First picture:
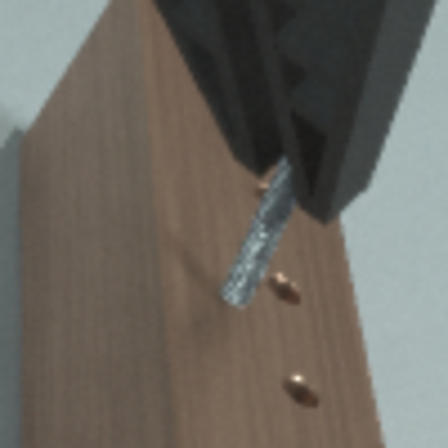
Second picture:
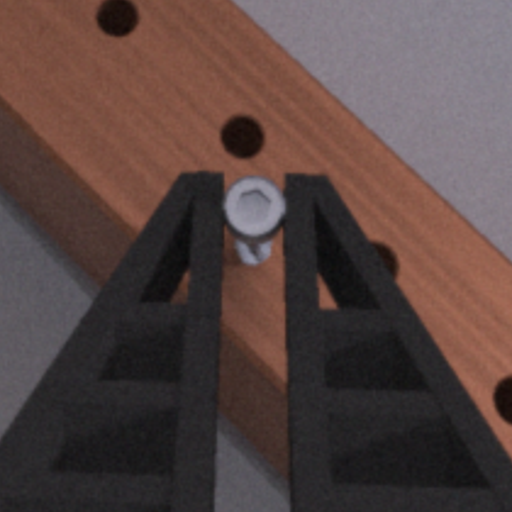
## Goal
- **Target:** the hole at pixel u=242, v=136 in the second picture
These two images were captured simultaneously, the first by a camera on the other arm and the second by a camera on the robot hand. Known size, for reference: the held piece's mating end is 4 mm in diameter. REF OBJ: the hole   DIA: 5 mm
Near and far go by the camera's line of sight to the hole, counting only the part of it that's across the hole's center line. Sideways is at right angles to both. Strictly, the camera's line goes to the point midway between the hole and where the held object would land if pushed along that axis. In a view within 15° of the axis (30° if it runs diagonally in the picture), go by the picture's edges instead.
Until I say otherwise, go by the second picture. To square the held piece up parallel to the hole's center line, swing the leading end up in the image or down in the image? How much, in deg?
down, 3°

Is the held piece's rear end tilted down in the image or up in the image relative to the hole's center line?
down

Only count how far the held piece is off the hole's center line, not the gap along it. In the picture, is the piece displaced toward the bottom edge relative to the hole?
Yes

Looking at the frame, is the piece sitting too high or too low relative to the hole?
Too low

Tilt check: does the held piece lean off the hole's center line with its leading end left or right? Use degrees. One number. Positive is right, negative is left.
10

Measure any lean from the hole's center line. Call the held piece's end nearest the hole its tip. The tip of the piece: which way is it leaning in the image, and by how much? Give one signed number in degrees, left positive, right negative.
-10°
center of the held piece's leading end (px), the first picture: (234, 298)
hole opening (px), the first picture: (284, 289)
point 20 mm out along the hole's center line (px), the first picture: (375, 168)
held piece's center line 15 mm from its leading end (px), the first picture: (283, 192)
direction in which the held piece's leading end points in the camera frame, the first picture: [-0.30, 0.79, 0.53]
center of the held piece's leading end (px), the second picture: (253, 247)
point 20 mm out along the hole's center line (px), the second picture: (274, 86)
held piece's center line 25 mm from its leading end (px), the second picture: (253, 207)
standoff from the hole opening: 1.4 mm
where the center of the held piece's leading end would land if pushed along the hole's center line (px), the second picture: (251, 249)
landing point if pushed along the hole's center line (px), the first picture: (228, 306)

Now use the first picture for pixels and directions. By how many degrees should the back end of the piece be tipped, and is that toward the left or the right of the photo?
10°, toward the right.

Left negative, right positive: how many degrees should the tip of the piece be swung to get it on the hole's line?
-10°
